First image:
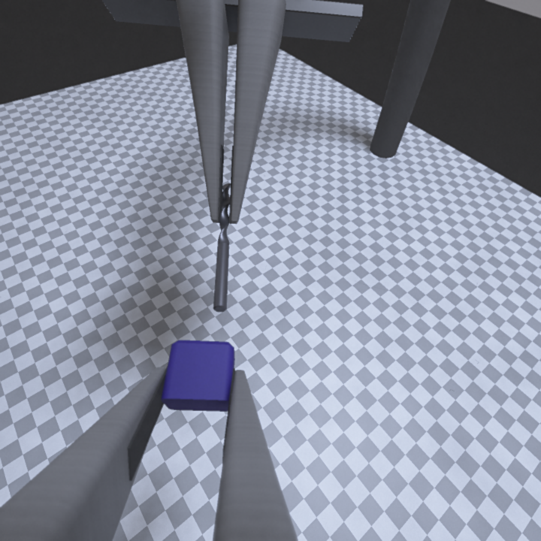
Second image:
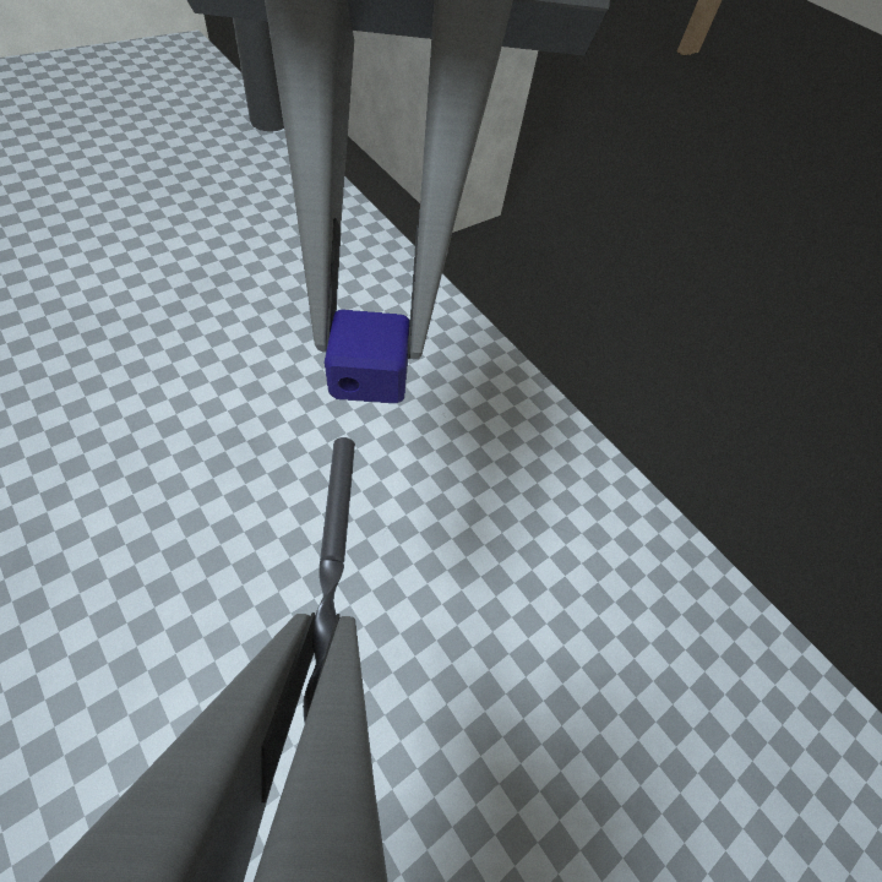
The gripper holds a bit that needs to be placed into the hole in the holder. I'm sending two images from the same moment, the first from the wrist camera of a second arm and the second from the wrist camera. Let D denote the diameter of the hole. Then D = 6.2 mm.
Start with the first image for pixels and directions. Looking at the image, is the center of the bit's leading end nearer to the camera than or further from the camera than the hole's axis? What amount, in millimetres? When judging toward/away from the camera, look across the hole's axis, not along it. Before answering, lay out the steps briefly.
The first image: leading end at (219, 309), hole at (217, 348)
The second image: leading end at (344, 442), hole at (348, 385)
Let g be the gap along the axis, d the offset away from the first image's camera, and s the offset to the right in the first image
s ≈ -0.8 mm
In the first image it looks 16.4 mm out along the axis: 0.94 g - 0.35 d = 16.4
In the second image it looks 15.8 mm out along the axis: 0.76 g + 0.62 d + 0.17 s = 15.8
Solving: g = 18.6 mm, d = 3.0 mm
Final answer: Further, 3.0 mm
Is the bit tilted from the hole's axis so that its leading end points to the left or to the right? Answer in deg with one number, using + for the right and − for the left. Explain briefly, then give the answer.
Leading end at (219, 309)
50 mm back along its center line: (224, 223)
If it were straight, that would be at (229, 223)
The difference has a component of 4.7 px to the left
At about 1.94 px/mm, that's 4.7 / 1.94 = 2.4 mm
Its rear end leans asin(2.4 / 50) = 3° that way, so its leading end points to the right
Final answer: 3
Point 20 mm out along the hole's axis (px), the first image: (222, 304)
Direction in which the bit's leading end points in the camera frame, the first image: [0.04, 0.83, -0.56]
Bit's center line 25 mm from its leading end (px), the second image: (336, 523)
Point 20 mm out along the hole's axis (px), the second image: (339, 440)
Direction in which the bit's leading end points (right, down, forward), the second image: [-0.02, -0.82, 0.57]
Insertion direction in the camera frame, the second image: [0.03, -0.81, 0.58]
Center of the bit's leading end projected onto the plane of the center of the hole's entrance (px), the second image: (352, 391)
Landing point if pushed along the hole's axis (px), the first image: (215, 351)
